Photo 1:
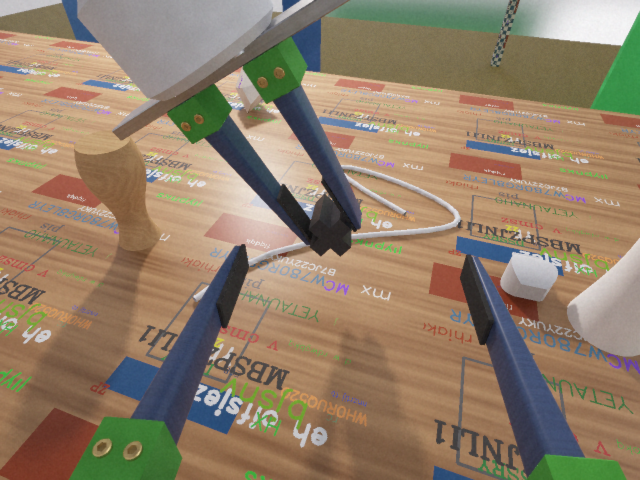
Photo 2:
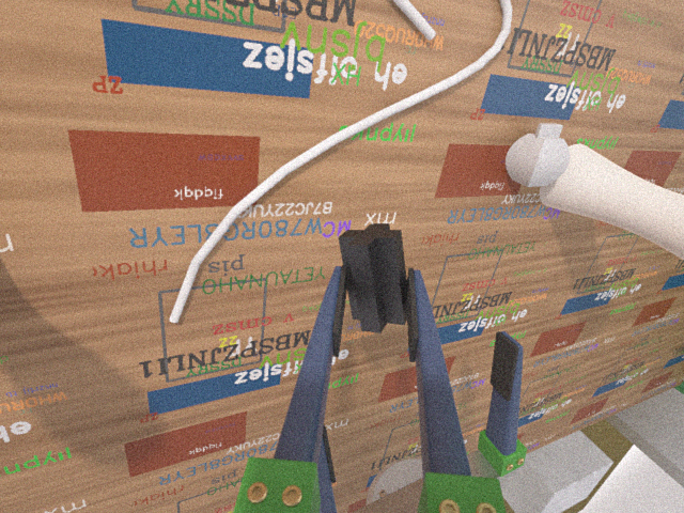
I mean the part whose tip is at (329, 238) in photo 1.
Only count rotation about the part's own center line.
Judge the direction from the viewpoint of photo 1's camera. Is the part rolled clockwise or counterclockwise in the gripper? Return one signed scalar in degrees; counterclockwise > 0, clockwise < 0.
21
